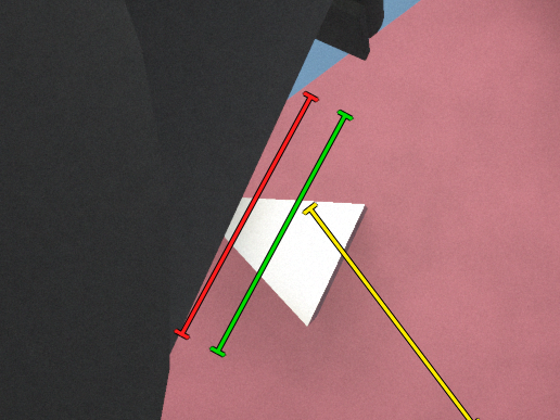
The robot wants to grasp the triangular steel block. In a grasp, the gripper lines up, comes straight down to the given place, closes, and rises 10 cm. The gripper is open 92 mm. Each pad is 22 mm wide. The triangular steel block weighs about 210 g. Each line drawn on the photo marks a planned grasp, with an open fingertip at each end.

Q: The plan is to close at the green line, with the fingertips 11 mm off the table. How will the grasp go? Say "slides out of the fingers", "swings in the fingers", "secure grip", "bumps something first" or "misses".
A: secure grip
